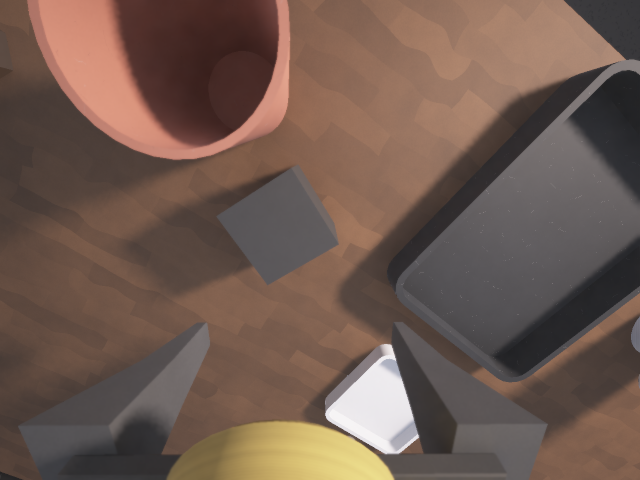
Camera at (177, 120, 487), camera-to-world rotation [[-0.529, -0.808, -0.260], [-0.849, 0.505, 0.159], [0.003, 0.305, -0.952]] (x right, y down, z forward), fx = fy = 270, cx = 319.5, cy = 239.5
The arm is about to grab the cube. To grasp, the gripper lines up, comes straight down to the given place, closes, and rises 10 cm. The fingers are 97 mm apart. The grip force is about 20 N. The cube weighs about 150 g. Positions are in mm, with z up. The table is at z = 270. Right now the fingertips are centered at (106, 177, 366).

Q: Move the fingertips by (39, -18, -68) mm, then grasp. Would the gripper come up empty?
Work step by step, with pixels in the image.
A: Open fingertips: (230, 223) and (364, 223)
Their height above the table: 28 mm
Way in: clear.
The fingers overlap it by 27 mm from their tips.
Width at the pads: 69 mm
Once gripped, the pads press on it about 10° from head-on.
Weight: about 150 g
Center of mass: (284, 220), 3 mm horizontally from the middle of where it's gripped
The pads can hold that.
Answer: No.
